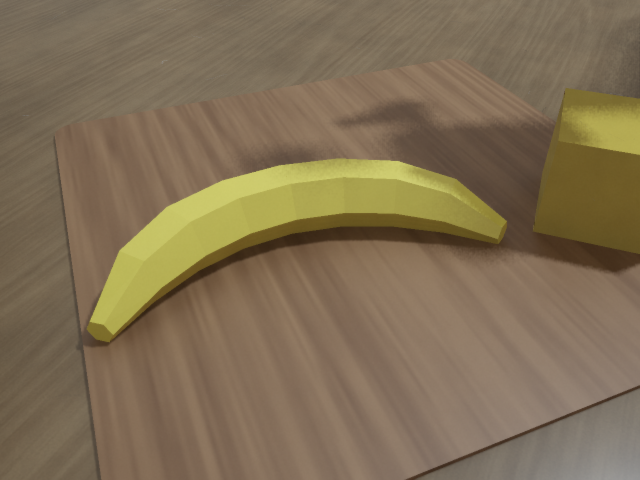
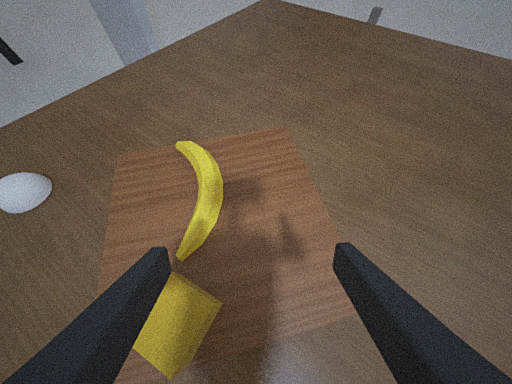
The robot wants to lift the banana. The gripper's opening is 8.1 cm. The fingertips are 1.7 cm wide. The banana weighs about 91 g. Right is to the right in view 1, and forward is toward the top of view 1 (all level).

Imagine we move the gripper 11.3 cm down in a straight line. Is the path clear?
No.
